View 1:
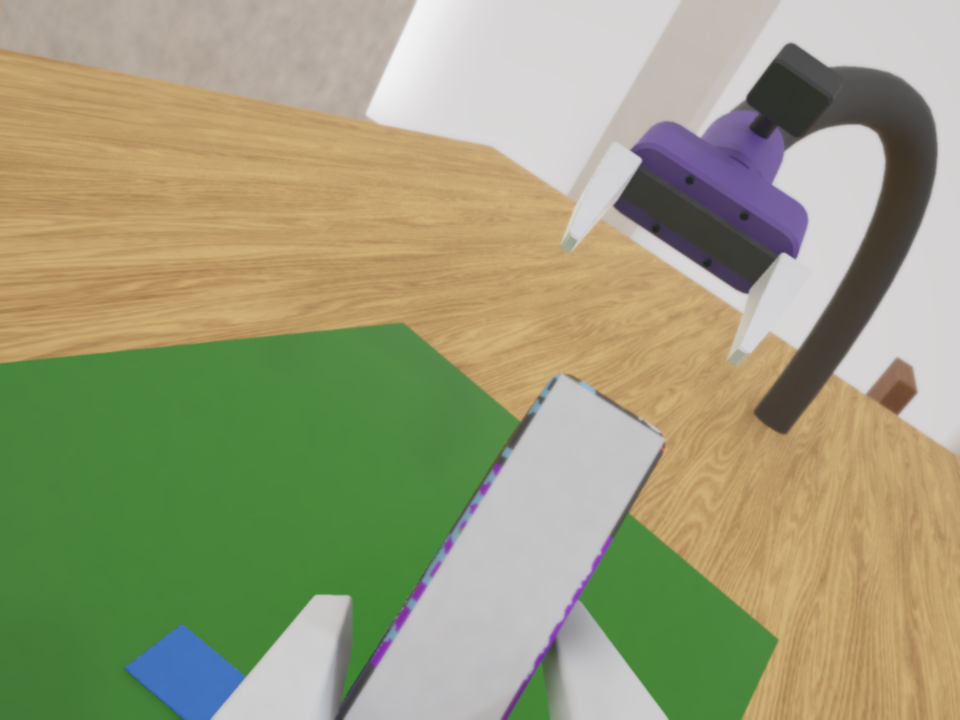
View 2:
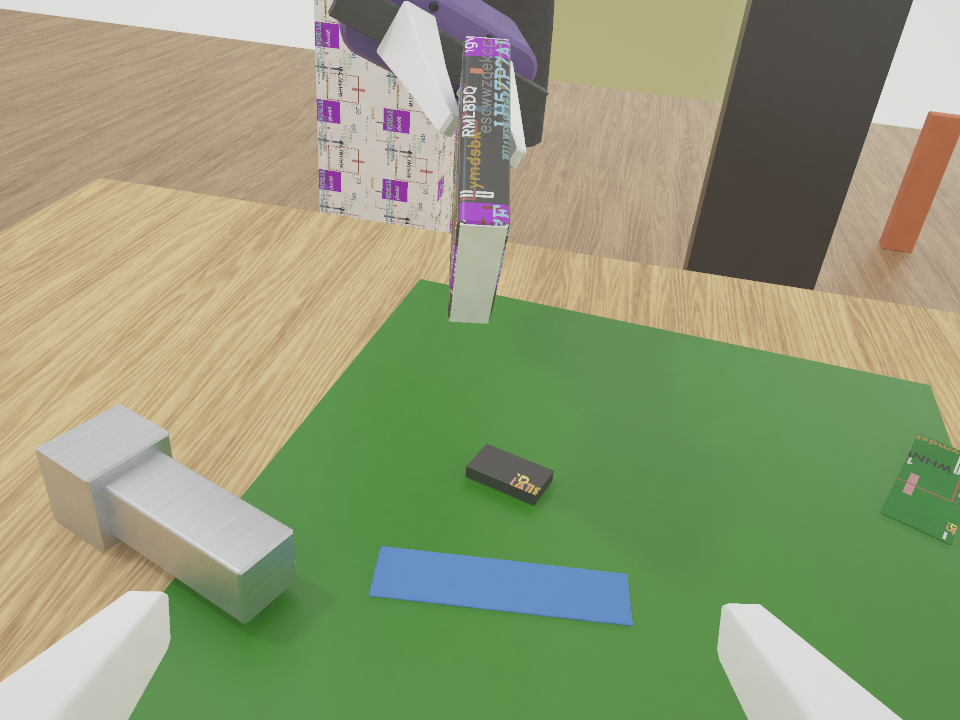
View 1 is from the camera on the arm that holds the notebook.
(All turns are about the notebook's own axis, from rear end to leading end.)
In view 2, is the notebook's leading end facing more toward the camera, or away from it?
toward
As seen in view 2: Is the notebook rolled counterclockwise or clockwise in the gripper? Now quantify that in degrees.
counterclockwise, 31°
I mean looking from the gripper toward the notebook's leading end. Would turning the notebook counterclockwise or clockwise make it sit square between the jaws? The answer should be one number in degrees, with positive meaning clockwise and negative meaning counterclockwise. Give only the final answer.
-31
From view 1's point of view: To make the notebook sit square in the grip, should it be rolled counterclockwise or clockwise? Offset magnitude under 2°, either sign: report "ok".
counterclockwise
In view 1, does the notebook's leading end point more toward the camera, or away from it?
away
